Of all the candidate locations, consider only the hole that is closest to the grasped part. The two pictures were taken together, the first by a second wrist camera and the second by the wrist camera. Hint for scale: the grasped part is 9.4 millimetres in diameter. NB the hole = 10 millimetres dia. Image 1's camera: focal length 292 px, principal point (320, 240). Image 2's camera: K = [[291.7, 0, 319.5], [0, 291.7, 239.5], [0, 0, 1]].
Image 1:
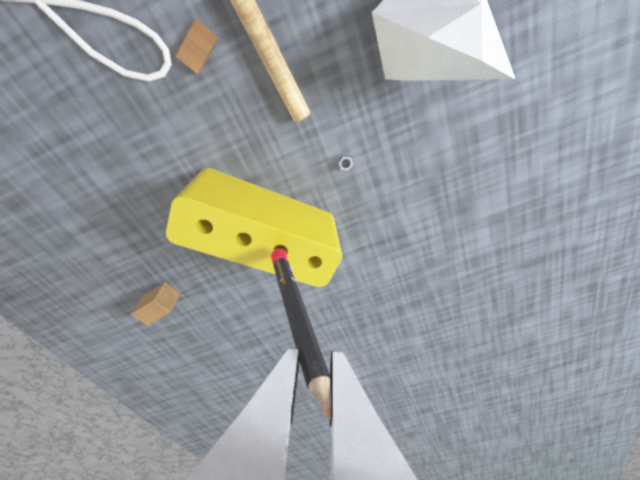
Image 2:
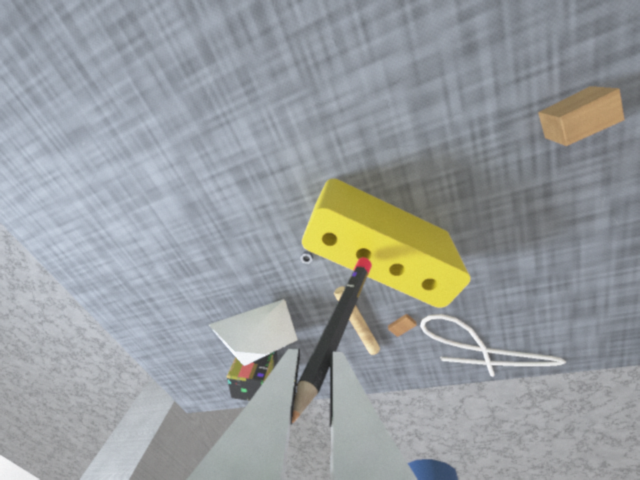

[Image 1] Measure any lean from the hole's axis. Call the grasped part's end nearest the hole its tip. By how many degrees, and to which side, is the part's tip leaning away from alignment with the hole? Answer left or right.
13 degrees, left

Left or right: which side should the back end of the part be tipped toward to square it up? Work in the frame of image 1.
Left

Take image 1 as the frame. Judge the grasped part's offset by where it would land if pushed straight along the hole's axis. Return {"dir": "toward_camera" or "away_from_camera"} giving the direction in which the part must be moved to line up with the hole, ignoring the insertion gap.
{"dir": "away_from_camera"}

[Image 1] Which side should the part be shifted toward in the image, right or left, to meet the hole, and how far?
Right, 1.3 mm

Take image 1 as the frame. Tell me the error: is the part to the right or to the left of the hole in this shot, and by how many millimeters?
To the left, 1.3 millimeters
